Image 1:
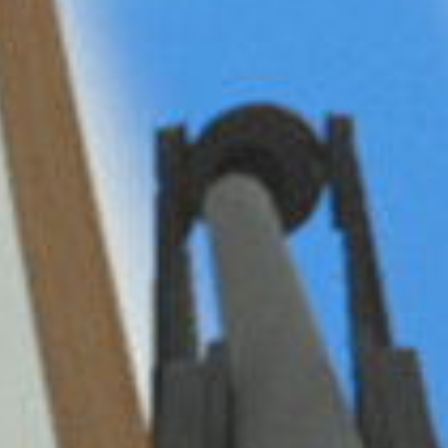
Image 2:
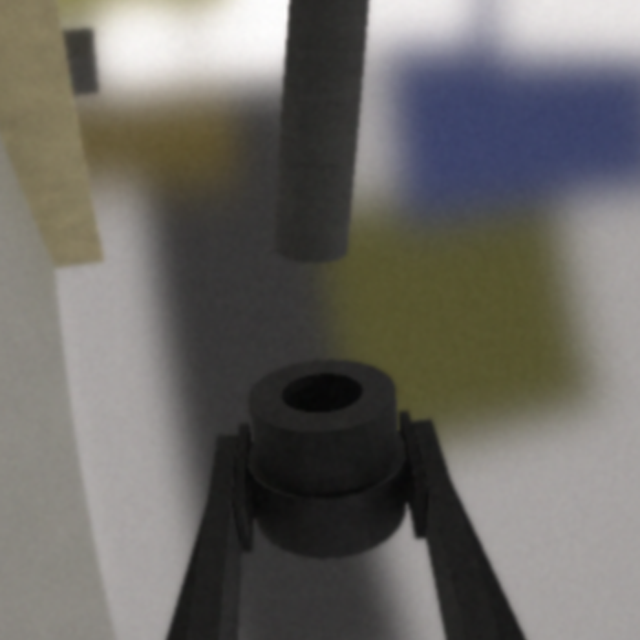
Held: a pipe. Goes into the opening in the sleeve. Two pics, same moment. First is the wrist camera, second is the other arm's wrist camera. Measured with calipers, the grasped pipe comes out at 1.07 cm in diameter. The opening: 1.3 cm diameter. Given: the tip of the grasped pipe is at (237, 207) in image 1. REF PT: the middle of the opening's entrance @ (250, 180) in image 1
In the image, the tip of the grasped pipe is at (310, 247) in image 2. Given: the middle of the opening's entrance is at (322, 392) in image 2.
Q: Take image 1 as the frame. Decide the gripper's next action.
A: Swing the pipe's rear end 8° to the left and 5° toward the top of the picture, pivoting on its tip. Move the pipe 1.9 mm toward the top of the picture. Then push it straight in.
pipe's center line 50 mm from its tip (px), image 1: (258, 293)
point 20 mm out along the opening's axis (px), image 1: (239, 192)
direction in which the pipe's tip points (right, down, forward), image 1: [-0.04, -0.04, 1.00]
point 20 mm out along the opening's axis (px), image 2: (313, 273)
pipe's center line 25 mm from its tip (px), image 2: (323, 73)
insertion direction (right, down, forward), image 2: [0.07, 0.96, 0.29]
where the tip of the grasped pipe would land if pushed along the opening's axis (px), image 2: (322, 398)
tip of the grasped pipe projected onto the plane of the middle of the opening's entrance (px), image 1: (250, 191)
